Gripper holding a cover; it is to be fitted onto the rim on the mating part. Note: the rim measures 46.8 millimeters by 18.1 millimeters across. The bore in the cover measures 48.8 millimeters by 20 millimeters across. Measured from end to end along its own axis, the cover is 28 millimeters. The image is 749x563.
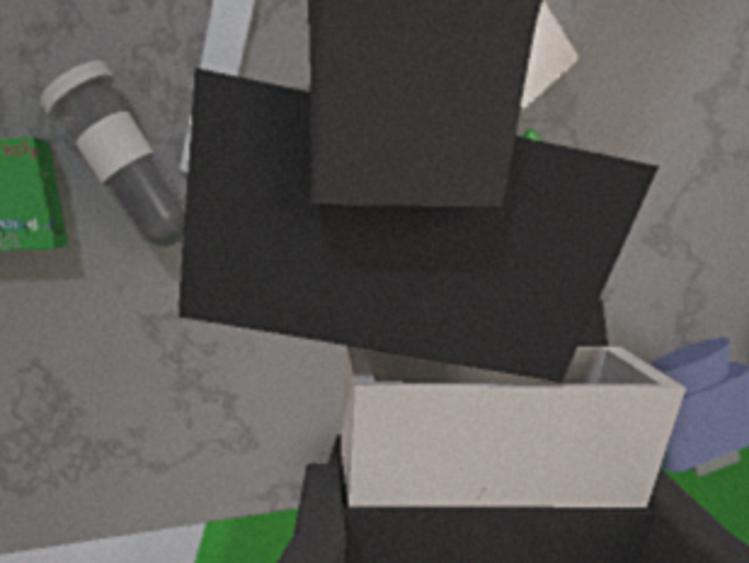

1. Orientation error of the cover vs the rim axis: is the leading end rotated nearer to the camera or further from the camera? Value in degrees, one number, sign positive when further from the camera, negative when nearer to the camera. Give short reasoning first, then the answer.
If it were straight, the cover would be seen about 74° from end-on
It's seen about 72° from end-on
Its back end leans 74 - 72 = 2° nearer to the camera, so its leading end points further from the camera
Final answer: 2

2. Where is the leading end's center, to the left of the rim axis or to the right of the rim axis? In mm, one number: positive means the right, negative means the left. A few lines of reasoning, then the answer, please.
Leading end at (367, 320), rim at (501, 364)
Gap along the axis ≈ 6.3 mm
Pushed straight on, it lands at (365, 360)
Its miss has a component of 135.5 px to the left
Scale that way ≈ 6.56 px/mm
Offset = 135.5 / 6.56 = 20.7 mm
Final answer: -20.7

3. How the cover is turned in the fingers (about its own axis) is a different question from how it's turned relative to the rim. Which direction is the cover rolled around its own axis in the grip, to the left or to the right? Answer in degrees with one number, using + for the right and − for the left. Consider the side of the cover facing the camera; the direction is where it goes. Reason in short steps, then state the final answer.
Across its leading end, its midline runs from (193, 290) to (531, 349)
Square in the fingers, that would run from (194, 289) to (531, 350)
So it's rolled about 0°
Final answer: 0

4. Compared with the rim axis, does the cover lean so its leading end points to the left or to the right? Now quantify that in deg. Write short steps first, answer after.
Leading end at (367, 320)
10 mm back along its center line: (383, 255)
If it were straight, that would be at (371, 252)
The difference has a component of 12.4 px to the right
At about 6.97 px/mm, that's 12.4 / 6.97 = 1.8 mm
Its back end leans asin(1.8 / 10) = 10° that way, so its leading end points to the left
Final answer: 10 degrees left

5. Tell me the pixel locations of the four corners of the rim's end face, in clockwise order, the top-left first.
(346, 344), (620, 346), (685, 388), (355, 385)

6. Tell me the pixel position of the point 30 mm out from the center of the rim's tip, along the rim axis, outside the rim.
(538, 149)

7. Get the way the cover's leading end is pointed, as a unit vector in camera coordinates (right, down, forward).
[-0.18, 0.85, 0.49]
